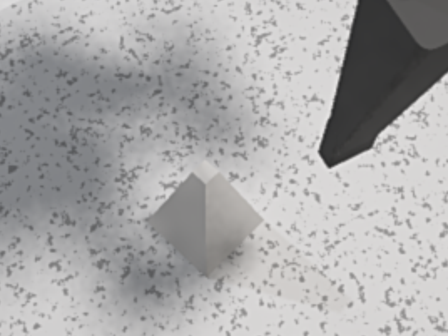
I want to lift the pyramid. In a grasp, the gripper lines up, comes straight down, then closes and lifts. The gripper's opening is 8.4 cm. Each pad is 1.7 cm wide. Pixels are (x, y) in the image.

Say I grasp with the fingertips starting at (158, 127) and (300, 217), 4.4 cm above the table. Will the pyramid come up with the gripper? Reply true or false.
true
